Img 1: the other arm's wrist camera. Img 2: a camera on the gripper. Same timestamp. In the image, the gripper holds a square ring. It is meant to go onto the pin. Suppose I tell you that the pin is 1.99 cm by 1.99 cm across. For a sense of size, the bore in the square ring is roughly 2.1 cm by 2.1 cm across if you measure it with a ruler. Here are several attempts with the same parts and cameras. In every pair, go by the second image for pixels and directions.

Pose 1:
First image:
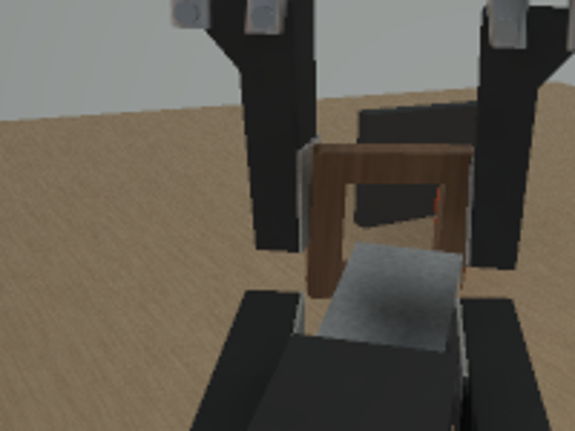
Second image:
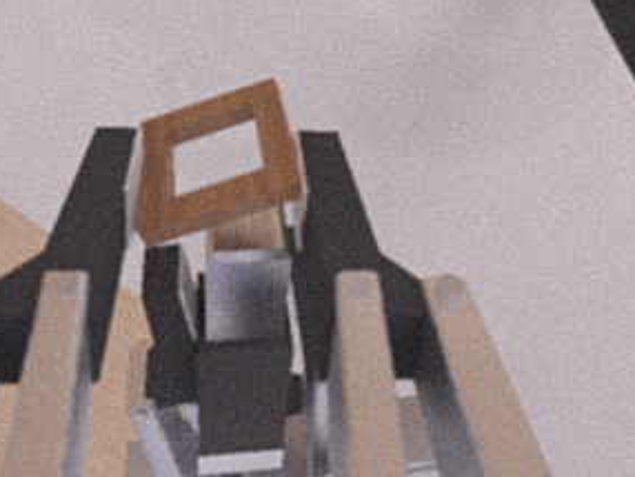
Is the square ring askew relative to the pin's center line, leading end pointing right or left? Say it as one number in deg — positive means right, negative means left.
20
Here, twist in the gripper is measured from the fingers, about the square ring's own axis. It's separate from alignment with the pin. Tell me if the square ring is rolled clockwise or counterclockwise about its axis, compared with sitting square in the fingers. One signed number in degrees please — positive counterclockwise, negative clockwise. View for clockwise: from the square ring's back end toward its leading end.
6
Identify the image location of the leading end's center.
(219, 163)
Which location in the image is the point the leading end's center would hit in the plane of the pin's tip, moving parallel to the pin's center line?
(218, 227)

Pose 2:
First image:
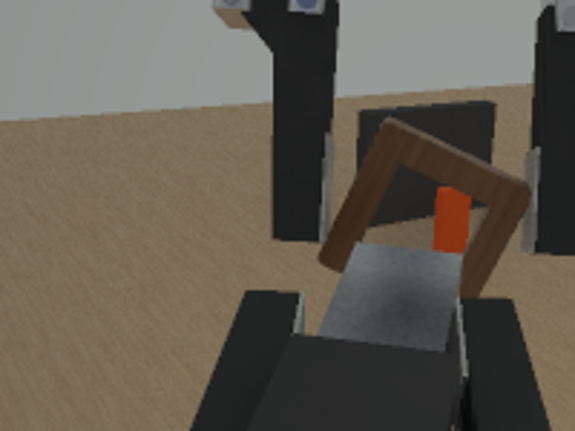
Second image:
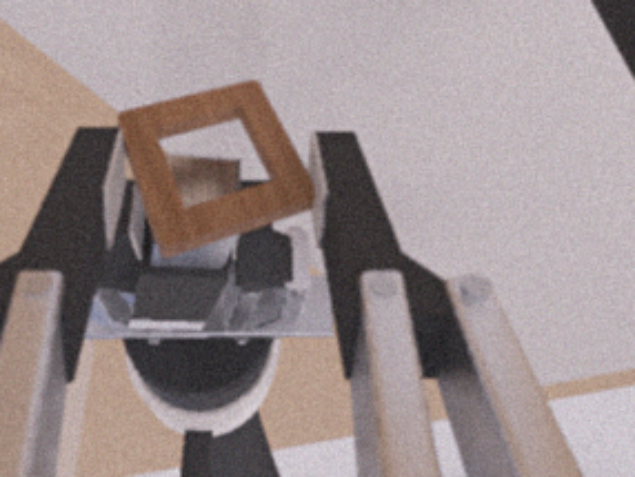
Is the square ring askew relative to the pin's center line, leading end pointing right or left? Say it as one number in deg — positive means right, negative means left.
7
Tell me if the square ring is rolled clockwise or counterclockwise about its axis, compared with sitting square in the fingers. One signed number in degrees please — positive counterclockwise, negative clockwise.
22
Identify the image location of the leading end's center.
(213, 166)
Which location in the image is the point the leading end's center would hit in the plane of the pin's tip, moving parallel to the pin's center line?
(202, 198)

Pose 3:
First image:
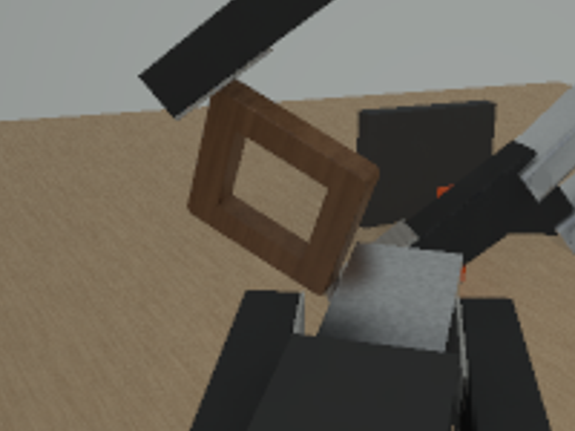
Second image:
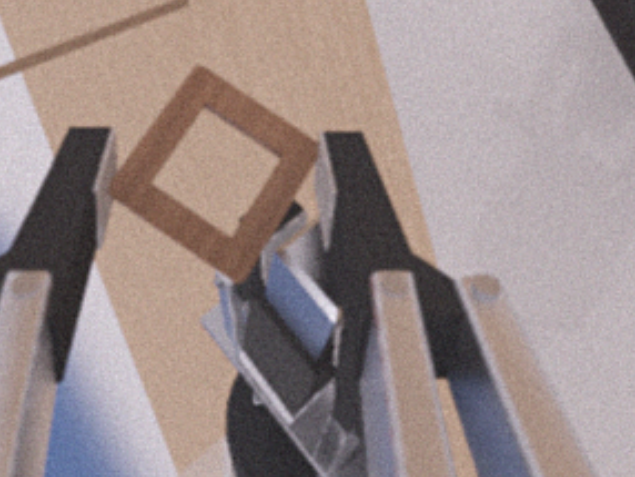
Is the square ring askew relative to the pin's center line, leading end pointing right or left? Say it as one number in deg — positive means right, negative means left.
-8
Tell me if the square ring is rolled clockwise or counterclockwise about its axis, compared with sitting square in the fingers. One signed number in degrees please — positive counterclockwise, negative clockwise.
-32
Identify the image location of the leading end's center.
(216, 171)
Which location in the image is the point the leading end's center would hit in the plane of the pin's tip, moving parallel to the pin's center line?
(216, 188)

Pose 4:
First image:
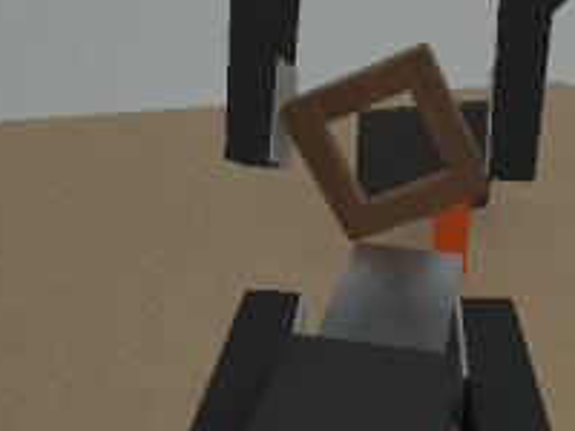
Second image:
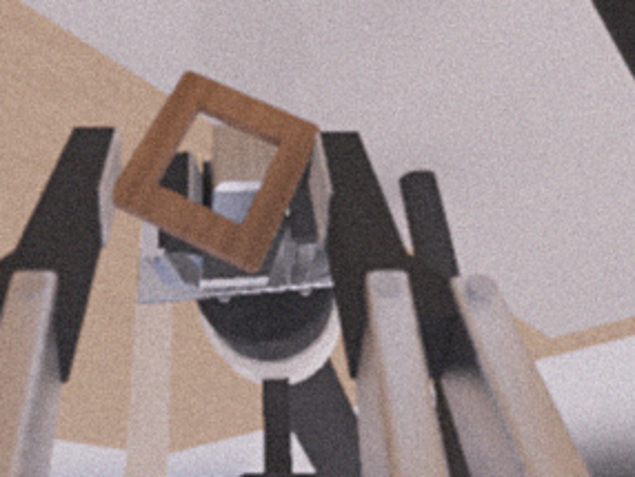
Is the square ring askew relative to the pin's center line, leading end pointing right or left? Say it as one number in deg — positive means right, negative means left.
2
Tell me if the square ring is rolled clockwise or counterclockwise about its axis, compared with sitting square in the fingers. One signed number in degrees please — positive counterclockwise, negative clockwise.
-25
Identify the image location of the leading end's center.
(218, 169)
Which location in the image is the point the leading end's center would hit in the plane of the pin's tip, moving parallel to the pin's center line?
(215, 209)

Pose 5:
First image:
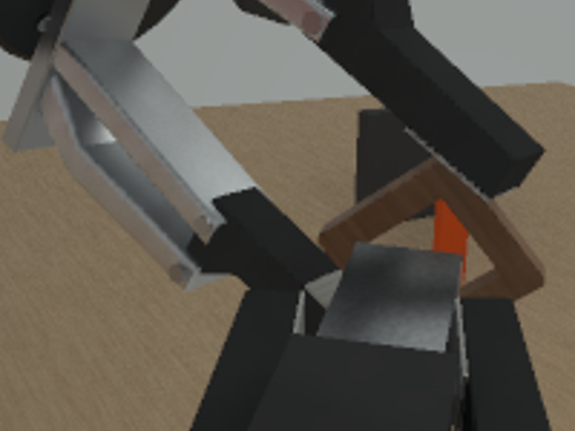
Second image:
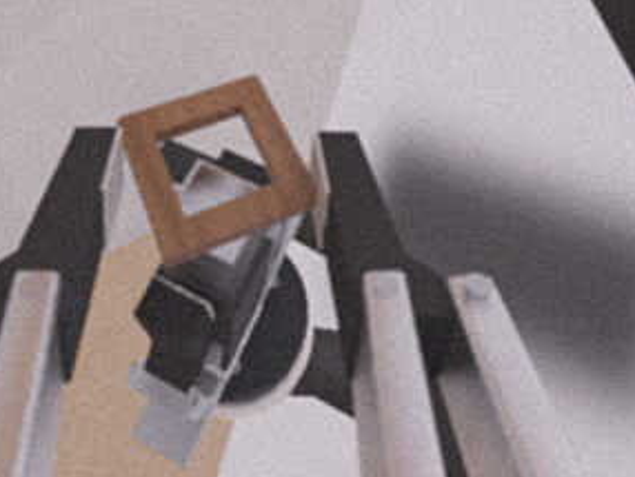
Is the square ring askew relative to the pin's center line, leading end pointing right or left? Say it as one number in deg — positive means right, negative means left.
0
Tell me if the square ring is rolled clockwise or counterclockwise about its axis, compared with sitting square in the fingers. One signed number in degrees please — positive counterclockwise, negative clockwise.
23
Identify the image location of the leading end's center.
(215, 167)
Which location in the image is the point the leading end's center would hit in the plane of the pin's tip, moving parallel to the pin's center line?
(214, 194)

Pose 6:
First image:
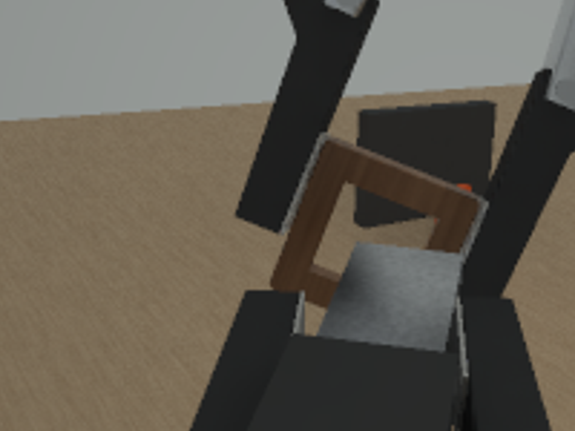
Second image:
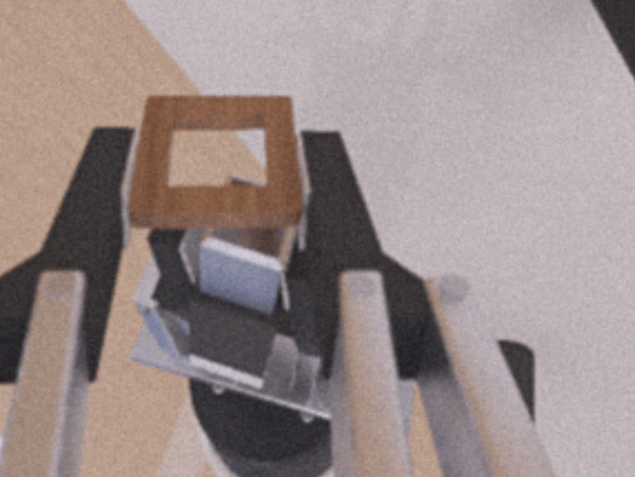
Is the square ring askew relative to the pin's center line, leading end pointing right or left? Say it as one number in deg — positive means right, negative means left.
3
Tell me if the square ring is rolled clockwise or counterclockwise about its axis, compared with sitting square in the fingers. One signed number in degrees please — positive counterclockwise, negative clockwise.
0
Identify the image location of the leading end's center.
(218, 163)
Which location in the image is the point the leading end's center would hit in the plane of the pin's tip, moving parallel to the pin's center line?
(216, 198)
